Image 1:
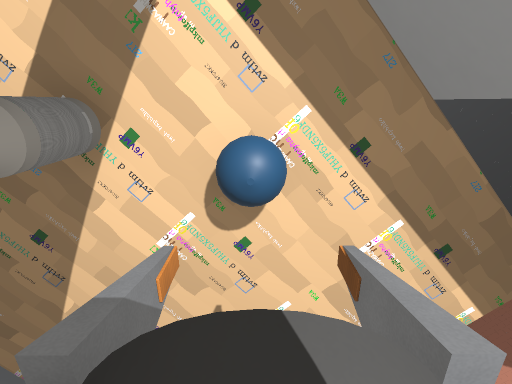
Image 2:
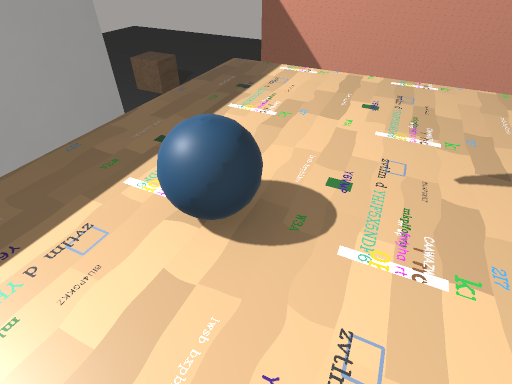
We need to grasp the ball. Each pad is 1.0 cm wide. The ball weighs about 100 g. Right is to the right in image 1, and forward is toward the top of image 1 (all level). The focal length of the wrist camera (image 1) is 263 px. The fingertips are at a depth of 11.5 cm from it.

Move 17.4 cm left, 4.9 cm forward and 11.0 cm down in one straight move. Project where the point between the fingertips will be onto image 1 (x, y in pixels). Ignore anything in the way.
(32, 121)

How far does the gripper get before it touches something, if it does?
About 15.7 cm
